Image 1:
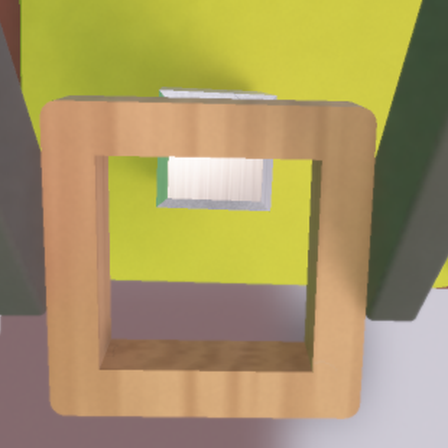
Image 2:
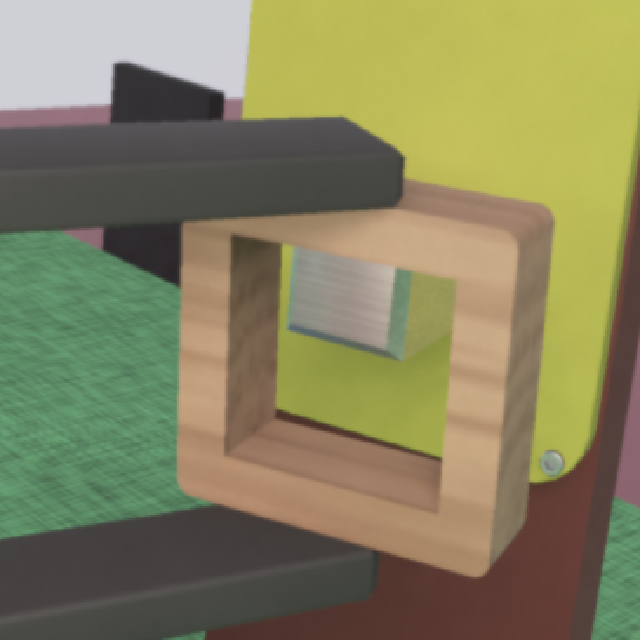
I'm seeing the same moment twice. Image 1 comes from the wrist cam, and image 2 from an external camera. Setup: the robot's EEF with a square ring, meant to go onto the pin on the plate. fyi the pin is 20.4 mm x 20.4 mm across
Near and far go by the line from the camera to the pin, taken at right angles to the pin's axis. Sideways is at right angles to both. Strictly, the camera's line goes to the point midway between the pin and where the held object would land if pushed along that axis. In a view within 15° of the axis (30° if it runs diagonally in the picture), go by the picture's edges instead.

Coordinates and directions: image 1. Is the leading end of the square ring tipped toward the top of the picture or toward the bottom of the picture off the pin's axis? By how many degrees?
up, 1°
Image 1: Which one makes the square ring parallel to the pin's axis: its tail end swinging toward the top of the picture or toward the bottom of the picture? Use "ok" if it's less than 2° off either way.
ok
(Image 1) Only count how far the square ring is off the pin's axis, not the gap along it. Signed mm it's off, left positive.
1.9 mm
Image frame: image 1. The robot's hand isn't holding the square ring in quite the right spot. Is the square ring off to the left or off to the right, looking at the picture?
It's off to the left.
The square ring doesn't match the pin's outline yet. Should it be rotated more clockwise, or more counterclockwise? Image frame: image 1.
It should be rotated more clockwise.
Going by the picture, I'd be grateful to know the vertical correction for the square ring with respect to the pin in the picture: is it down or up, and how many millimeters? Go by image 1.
Up, 13.6 mm
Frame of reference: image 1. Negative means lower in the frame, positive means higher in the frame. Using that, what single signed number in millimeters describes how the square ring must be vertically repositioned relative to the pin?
+13.6 mm
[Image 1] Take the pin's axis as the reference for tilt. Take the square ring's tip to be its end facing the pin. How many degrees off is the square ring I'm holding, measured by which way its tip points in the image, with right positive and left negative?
3°
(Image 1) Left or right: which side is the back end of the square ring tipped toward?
Left
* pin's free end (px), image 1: (216, 153)
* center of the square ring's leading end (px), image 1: (209, 246)
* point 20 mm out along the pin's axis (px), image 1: (222, 165)
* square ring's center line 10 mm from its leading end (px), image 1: (208, 261)
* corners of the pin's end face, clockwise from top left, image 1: (170, 102), (265, 107), (260, 201), (167, 198)
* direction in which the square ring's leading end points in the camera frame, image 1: [-0.03, -0.25, 0.97]
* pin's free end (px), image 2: (343, 285)
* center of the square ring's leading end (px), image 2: (380, 339)
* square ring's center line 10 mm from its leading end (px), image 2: (348, 362)
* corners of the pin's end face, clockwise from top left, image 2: (301, 221), (397, 244), (385, 349), (291, 324)
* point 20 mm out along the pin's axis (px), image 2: (275, 317)
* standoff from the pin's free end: 14.3 mm
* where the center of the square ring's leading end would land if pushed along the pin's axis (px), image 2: (424, 314)
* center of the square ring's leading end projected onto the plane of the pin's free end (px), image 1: (206, 230)
